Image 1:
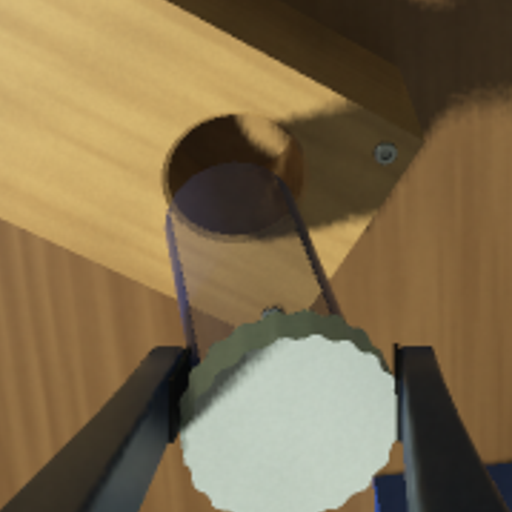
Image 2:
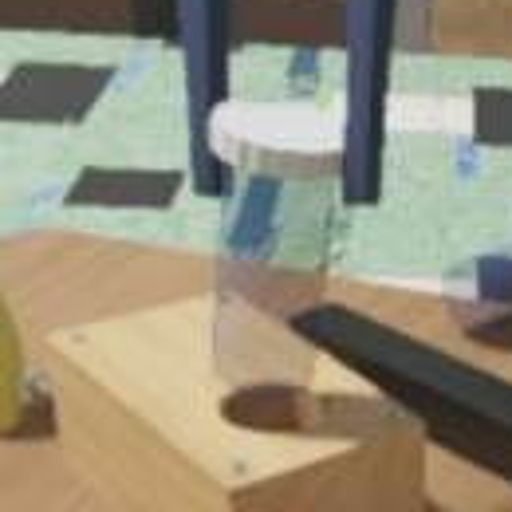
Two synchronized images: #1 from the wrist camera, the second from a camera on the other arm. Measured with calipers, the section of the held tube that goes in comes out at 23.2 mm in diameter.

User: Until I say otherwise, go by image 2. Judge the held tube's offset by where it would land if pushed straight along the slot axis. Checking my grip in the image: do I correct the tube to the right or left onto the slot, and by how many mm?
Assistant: Right, 2.4 mm

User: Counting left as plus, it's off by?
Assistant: 2.4 mm

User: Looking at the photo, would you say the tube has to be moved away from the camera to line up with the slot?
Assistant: Yes

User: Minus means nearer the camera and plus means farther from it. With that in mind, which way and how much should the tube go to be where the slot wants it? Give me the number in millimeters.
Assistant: +2.2 mm

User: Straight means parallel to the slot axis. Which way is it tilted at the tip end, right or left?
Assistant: left

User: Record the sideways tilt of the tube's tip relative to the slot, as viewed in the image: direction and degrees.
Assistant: Left, 7°

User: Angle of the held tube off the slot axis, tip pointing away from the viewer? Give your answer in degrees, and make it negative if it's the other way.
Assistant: 2

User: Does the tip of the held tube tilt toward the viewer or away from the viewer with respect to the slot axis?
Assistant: Away
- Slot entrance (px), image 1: [236, 178]
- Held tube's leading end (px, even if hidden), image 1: [231, 219]
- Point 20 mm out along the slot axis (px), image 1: [237, 234]
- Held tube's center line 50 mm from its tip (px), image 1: [282, 388]
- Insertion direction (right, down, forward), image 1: [-0.13, -0.34, 0.93]
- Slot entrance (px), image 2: [275, 404]
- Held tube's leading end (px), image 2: [262, 373]
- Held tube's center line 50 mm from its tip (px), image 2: [281, 167]
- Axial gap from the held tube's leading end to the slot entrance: 9.5 mm
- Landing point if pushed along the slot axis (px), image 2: [265, 409]
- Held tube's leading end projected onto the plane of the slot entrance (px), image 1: [230, 193]

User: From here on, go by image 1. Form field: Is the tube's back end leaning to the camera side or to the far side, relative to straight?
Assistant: The back end leans 2° to the camera side.

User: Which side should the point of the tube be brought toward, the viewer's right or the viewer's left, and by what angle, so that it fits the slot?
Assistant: The viewer's right, 8°
